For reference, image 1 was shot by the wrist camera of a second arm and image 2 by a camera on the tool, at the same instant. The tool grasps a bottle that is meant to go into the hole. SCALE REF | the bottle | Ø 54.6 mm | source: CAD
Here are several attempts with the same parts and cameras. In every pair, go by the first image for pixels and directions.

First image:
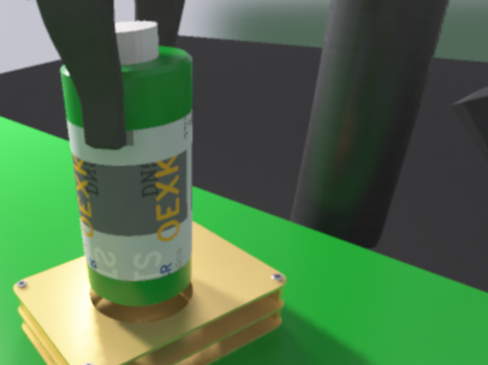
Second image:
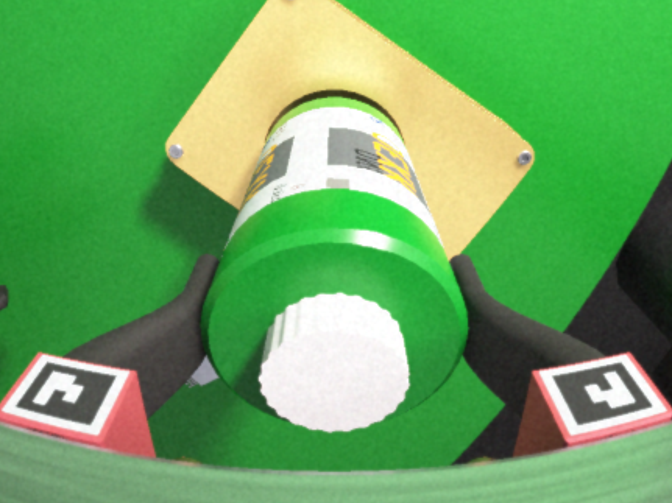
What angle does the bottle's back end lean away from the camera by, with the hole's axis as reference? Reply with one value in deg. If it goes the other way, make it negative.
0
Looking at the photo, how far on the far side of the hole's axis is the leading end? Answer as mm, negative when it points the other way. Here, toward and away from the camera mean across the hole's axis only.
0.0

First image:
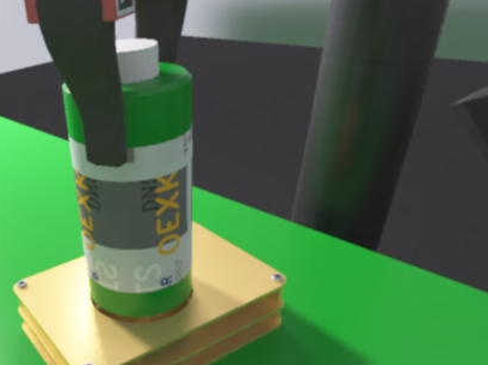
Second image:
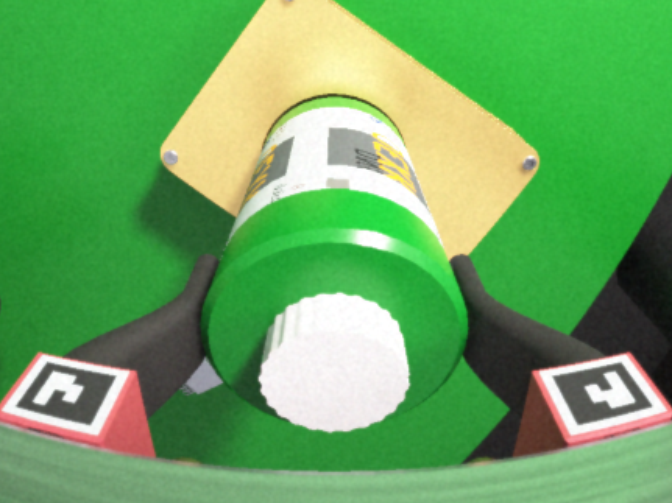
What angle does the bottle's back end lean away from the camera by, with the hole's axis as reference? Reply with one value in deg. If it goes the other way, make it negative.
0
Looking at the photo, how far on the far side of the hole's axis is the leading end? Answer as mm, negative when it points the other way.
0.1

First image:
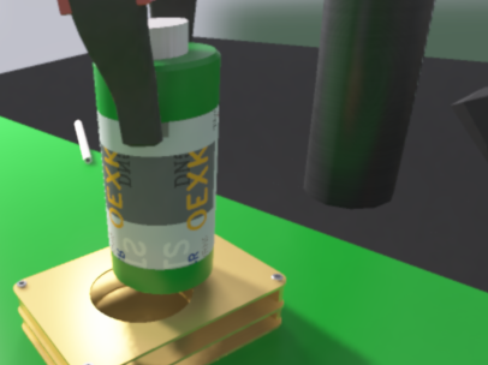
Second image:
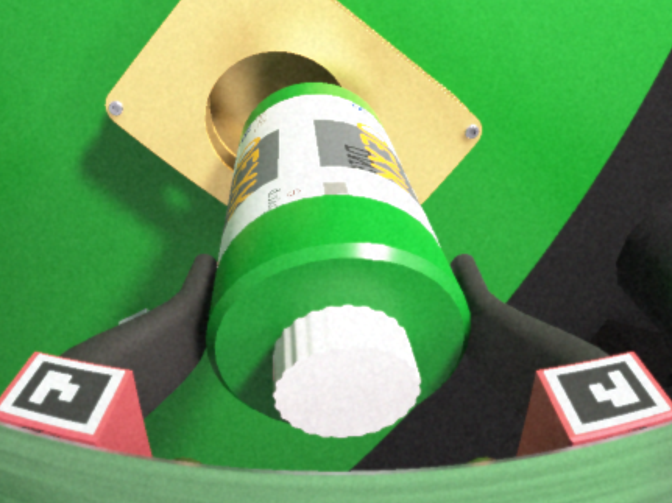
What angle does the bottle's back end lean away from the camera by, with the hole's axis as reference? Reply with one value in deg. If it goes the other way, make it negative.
0
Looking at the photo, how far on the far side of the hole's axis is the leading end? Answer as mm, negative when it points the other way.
9.6

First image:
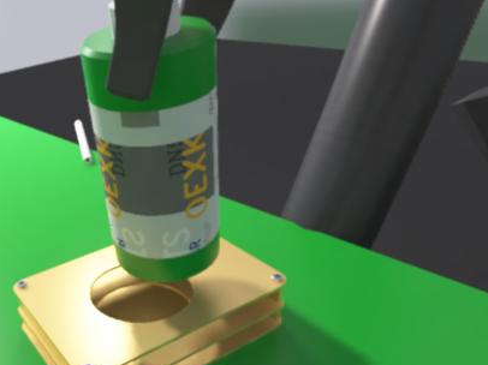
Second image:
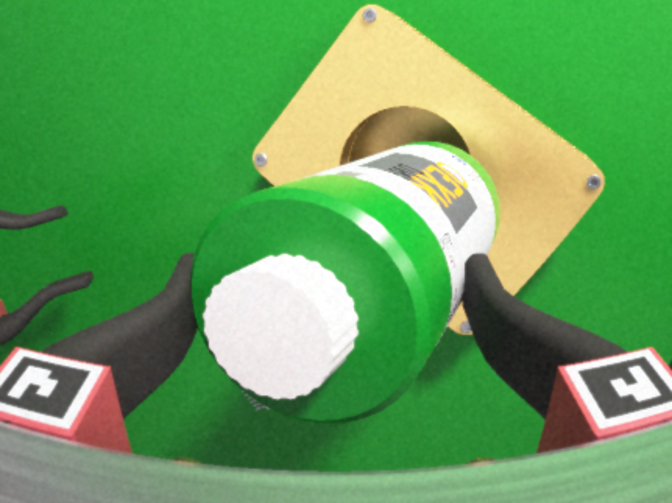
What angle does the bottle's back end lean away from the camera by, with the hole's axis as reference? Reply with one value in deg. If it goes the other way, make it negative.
-5
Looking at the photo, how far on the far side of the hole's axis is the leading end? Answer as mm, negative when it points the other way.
8.0

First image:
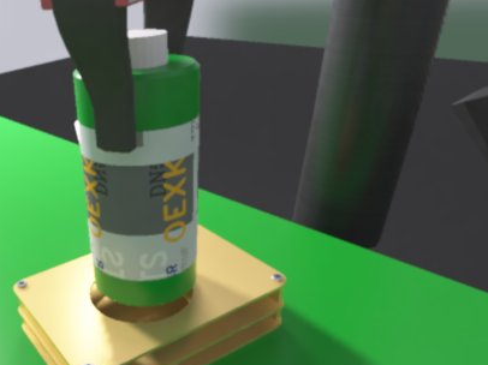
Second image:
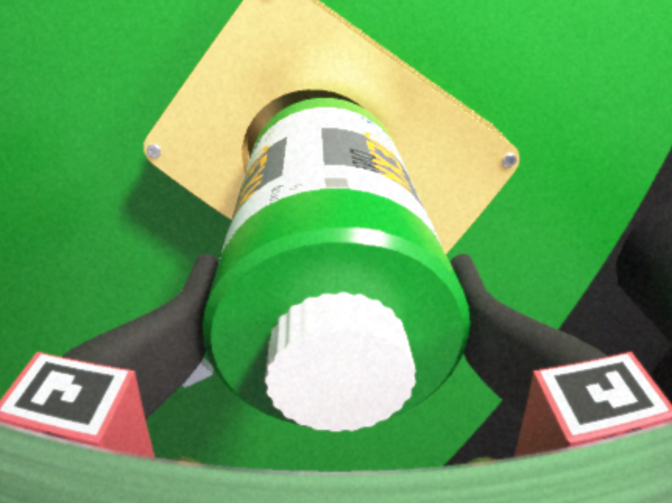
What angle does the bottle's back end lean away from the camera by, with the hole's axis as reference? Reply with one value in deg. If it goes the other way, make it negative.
2
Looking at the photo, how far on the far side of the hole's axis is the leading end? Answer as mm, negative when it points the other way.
3.2
